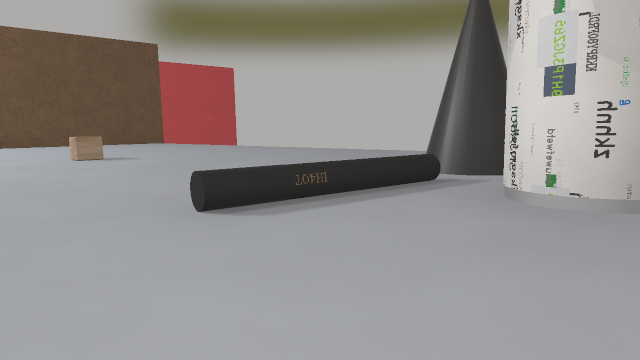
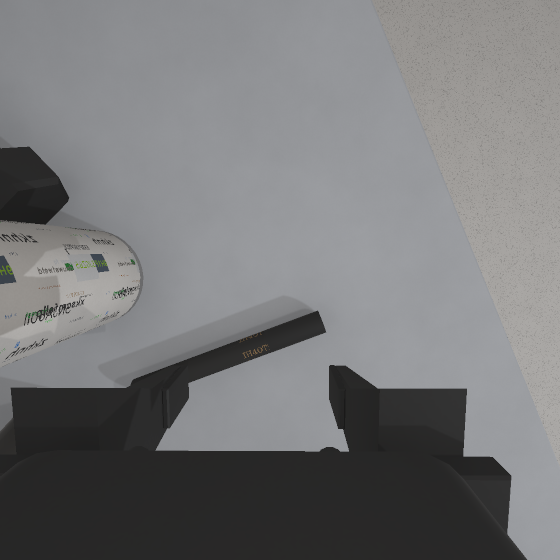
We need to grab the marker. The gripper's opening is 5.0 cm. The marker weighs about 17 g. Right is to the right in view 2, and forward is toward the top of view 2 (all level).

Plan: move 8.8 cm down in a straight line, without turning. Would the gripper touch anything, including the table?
No.
